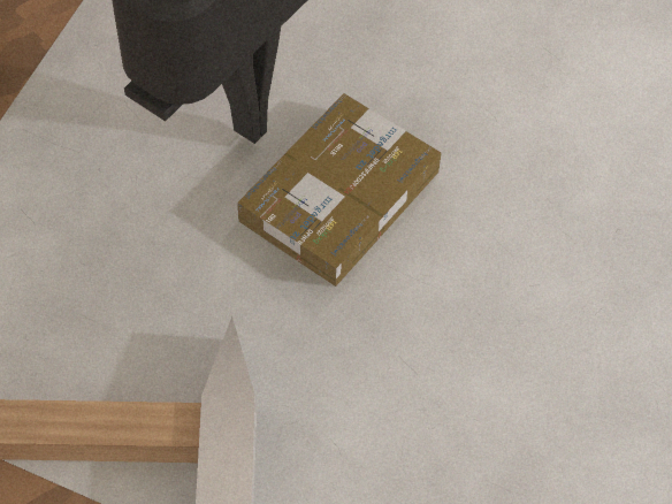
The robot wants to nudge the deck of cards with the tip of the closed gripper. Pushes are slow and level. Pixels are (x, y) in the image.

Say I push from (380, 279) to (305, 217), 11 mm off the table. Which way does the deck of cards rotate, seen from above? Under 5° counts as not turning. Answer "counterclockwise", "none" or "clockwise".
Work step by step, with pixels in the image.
In the image, it goes mostly left.
The center of mass is at (339, 187). Projected to the push's height, it's at (340, 183).
The push's line passes below the center of mass.
Pushing left, below the center of mass, turns it clockwise.
Answer: clockwise
